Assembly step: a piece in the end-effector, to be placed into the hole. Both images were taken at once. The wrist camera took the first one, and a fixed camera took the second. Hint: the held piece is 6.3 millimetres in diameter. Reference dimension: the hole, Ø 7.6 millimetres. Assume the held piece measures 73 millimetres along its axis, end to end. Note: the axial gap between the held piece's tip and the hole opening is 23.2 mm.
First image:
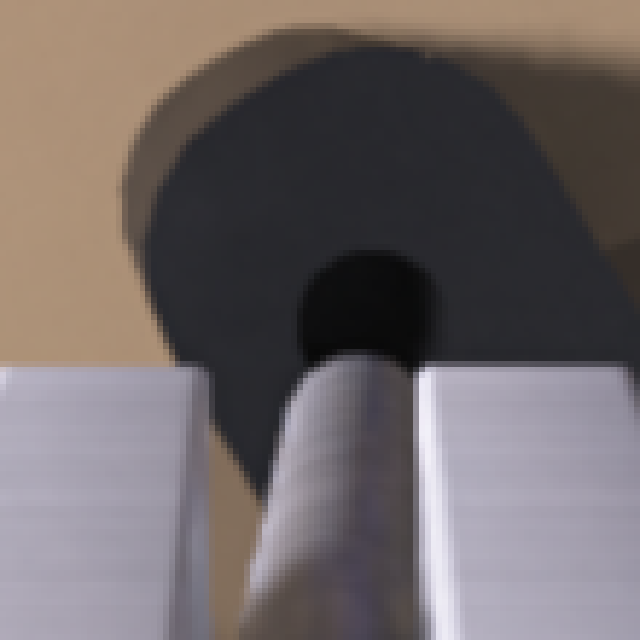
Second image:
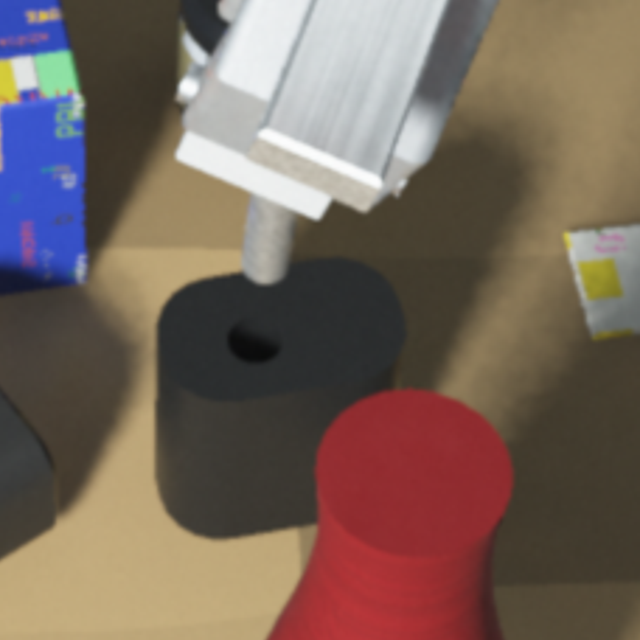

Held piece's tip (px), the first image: (360, 429)
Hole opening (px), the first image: (372, 326)
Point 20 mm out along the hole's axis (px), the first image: (421, 379)
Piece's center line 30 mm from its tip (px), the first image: (334, 633)
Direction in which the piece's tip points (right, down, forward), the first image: [0.04, -0.07, 1.00]
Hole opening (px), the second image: (254, 340)
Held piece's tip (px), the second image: (265, 261)
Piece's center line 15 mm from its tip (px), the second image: (273, 208)
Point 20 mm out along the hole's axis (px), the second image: (259, 255)
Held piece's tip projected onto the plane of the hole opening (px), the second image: (259, 361)
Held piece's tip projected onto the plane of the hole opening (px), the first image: (312, 360)
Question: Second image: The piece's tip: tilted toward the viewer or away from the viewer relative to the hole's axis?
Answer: Away
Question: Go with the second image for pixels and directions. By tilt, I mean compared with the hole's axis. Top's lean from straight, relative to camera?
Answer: 8.5° toward the camera.
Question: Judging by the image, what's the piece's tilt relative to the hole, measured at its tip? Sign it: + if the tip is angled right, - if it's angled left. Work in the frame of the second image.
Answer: -2.4°
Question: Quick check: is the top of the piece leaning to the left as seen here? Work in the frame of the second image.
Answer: No.
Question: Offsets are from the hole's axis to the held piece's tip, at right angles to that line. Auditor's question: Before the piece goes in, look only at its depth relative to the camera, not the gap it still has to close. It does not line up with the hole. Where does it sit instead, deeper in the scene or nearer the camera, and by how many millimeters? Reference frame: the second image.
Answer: Nearer the camera, 3.3 mm
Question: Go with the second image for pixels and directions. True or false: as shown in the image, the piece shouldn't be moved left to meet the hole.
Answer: False
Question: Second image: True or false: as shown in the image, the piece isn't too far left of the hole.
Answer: True
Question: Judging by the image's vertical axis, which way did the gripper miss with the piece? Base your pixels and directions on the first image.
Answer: Down
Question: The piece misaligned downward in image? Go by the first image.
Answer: Yes
